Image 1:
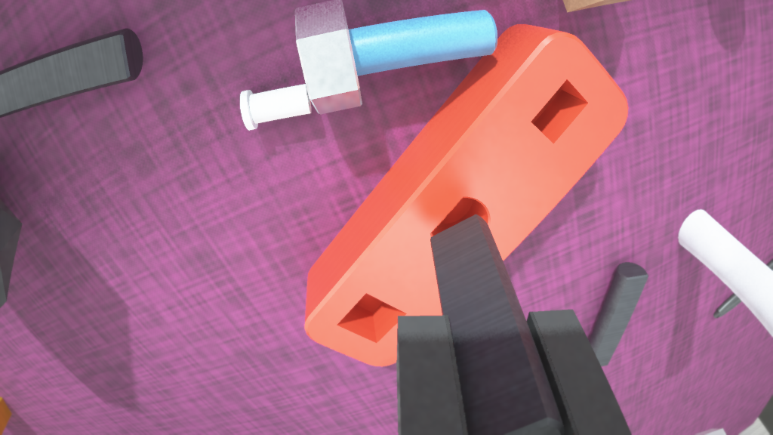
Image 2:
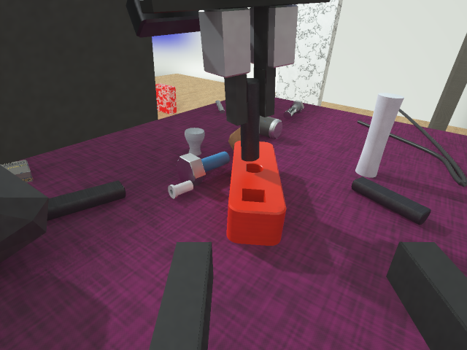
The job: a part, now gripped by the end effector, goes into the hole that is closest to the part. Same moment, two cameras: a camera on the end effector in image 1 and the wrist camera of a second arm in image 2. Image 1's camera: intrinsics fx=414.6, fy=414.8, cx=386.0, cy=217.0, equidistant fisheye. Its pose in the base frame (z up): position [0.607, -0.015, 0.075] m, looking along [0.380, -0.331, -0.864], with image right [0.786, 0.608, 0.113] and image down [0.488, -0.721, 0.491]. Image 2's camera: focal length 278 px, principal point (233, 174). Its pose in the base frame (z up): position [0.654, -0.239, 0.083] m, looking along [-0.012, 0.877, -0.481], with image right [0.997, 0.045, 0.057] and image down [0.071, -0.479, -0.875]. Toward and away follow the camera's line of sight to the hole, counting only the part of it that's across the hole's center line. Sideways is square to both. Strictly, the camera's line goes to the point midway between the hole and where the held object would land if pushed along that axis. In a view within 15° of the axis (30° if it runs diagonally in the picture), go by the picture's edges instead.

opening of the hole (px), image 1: (460, 225)
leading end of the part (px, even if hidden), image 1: (460, 237)
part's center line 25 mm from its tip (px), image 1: (478, 302)
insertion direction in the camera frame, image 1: [-0.11, -0.49, 0.86]
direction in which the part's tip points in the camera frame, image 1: [0.00, -0.48, 0.88]
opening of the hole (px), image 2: (252, 167)
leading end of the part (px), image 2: (249, 157)
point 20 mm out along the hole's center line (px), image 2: (255, 144)
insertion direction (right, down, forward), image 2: [-0.06, 0.87, 0.48]
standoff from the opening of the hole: 9 mm
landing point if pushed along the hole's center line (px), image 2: (248, 167)
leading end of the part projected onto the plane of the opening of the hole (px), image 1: (451, 219)
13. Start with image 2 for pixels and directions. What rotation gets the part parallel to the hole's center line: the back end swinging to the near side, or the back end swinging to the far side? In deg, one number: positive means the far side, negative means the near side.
4
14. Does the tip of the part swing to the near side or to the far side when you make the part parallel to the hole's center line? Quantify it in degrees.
near side, 4°
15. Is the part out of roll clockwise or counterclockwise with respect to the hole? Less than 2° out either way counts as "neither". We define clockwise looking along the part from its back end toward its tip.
clockwise
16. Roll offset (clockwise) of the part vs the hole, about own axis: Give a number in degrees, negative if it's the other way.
21
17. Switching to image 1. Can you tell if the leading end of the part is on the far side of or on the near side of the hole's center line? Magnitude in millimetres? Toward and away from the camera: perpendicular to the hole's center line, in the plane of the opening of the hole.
near side, 3 mm
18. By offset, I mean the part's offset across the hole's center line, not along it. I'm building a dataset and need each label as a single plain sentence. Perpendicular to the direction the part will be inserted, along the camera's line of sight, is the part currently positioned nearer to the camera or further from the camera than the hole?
It is positioned nearer to the camera.
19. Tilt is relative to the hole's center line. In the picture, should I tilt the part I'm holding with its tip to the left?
Yes
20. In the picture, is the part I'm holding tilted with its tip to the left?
No
